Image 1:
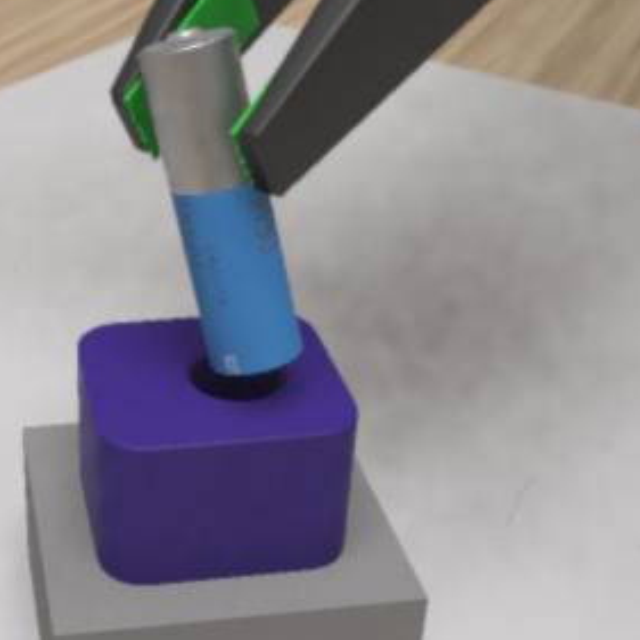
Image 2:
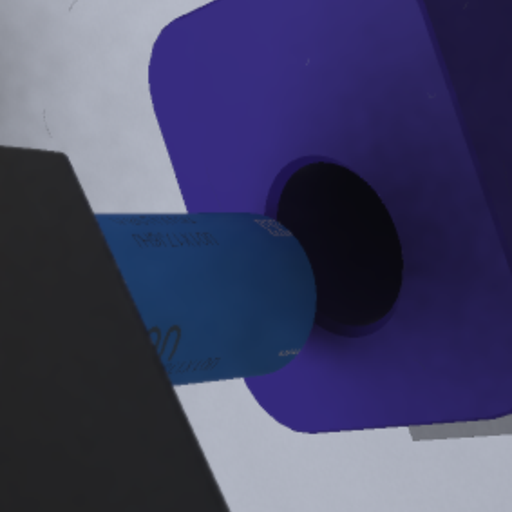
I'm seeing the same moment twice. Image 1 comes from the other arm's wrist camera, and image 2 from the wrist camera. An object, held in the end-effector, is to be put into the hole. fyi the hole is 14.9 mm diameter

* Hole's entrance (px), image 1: [235, 372]
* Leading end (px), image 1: [257, 357]
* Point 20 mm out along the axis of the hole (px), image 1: [241, 262]
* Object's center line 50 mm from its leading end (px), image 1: [185, 40]
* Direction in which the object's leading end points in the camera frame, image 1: [0.25, 0.93, 0.28]
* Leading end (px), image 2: [250, 293]
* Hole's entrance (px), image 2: [330, 246]
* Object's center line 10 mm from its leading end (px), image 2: [177, 298]
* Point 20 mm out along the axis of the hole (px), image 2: [155, 311]
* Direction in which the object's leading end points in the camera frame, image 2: [0.74, 0.03, 0.67]
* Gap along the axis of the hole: 0.60 cm
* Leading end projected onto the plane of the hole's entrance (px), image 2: [299, 275]
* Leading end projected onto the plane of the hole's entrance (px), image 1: [255, 389]
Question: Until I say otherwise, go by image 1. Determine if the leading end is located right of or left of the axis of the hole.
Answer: Right
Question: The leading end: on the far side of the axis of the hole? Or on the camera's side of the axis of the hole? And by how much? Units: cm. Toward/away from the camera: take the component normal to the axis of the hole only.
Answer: Camera's side, 0.44 cm
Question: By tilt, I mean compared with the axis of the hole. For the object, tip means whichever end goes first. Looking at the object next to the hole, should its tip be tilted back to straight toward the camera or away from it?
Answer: Its tip should be tilted back away from the camera.
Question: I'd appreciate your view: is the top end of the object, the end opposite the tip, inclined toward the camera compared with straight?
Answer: No
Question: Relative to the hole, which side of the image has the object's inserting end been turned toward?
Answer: Right
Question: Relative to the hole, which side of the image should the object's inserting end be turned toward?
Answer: Left
